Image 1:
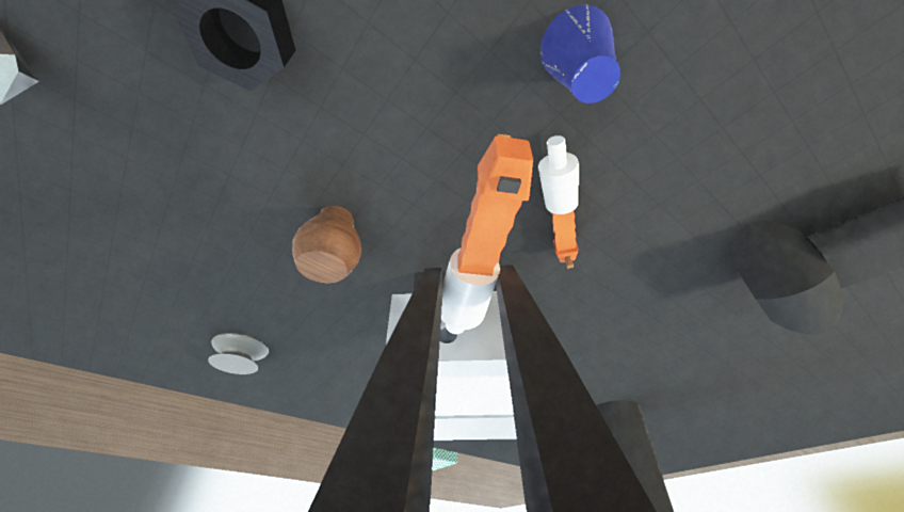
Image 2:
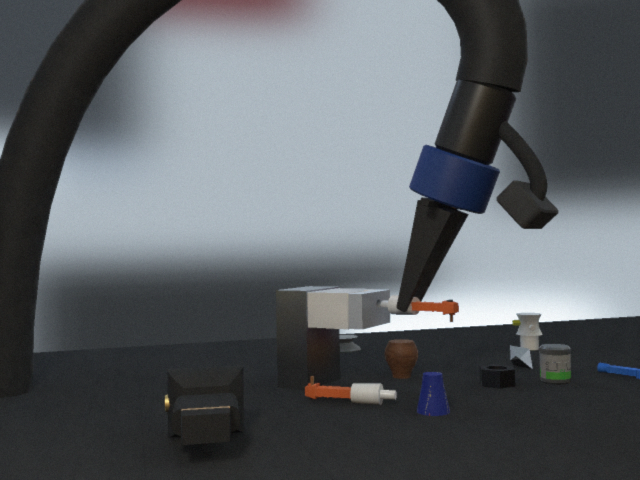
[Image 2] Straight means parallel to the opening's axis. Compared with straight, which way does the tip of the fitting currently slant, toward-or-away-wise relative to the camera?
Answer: Away from the camera

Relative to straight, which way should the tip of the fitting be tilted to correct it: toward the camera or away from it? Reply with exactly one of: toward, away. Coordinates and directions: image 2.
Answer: toward

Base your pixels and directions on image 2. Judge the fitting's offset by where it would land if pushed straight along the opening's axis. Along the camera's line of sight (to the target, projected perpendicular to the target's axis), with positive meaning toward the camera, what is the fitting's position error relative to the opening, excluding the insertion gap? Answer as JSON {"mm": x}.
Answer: {"mm": 3.6}

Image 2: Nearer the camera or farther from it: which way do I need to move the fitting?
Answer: Farther from it.

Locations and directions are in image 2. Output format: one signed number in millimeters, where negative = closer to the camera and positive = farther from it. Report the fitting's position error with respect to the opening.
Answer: -3.6
